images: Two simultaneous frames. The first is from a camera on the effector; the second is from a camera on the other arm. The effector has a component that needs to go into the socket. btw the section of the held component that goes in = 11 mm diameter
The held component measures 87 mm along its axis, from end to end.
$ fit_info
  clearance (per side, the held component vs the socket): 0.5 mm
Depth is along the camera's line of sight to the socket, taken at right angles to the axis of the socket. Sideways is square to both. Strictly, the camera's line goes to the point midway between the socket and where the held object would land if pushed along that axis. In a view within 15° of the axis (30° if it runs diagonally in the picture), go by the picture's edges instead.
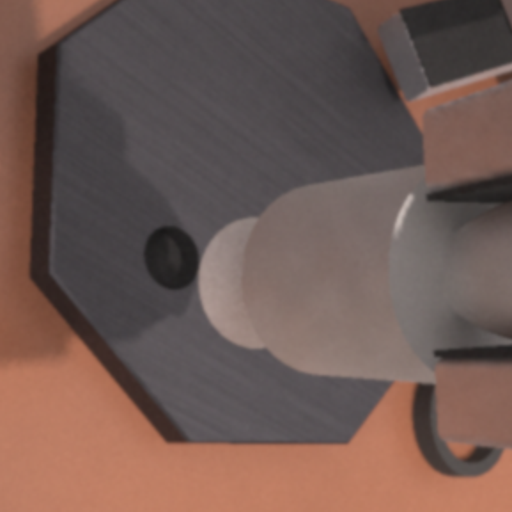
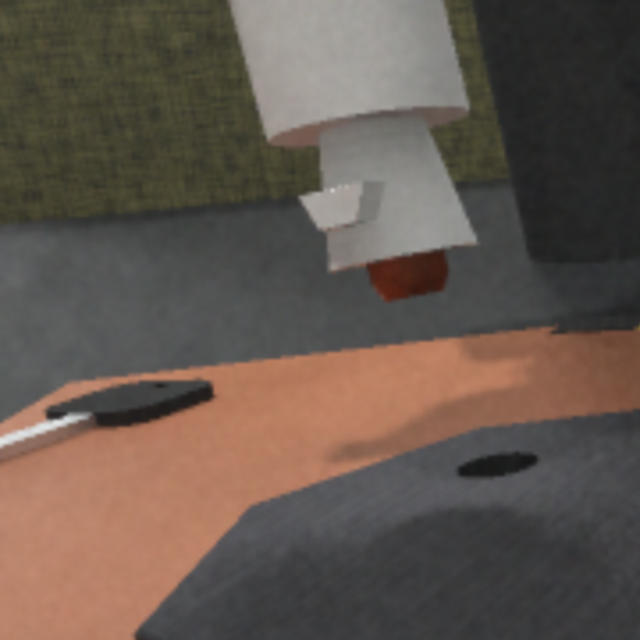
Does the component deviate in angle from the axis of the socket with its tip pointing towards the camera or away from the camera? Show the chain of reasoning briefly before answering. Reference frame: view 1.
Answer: If it were straight, the component would be seen about 38° from end-on
It's seen about 30° from end-on
Its tail end leans 38 - 30 = 8° towards the camera, so its tip points away from the camera
Answer: Away
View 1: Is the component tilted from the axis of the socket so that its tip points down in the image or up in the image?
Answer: Up
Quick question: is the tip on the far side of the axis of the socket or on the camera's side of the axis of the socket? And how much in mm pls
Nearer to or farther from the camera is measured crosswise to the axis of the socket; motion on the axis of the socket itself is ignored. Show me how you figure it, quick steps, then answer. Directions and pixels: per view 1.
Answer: View 1: tip at (239, 284), socket at (172, 257)
View 2: tip at (415, 296), socket at (497, 465)
Let g be the gap along the axis, d the offset away from view 1's camera, and s the offset downward in view 1
s ≈ 6.9 mm
In view 1 it looks 9.3 mm out along the axis: 0.57 g + 0.82 d - 0.03 s = 9.3
In view 2 it looks 26.4 mm out along the axis: 0.96 g - 0.28 d - 0.05 s = 26.4
Solving: g = 26.0 mm, d = -6.5 mm
Answer: Camera's side, 6.5 mm
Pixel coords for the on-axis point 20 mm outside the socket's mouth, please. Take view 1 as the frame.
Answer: (237, 242)
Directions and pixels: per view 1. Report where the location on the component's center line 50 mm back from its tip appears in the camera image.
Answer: (436, 274)
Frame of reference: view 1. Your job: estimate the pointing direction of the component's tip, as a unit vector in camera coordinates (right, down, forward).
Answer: [-0.64, -0.02, 0.77]
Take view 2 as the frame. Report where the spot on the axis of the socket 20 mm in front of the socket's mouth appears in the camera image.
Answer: (477, 335)
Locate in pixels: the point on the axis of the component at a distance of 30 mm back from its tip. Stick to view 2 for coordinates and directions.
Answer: (362, 90)
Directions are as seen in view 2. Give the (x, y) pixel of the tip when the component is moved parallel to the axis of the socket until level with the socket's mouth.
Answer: (443, 464)
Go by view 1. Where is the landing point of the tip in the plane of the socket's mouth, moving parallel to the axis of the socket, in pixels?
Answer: (152, 300)
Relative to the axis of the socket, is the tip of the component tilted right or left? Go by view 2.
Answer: Right
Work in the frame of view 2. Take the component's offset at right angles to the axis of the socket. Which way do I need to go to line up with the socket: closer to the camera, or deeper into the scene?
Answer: Closer to the camera.
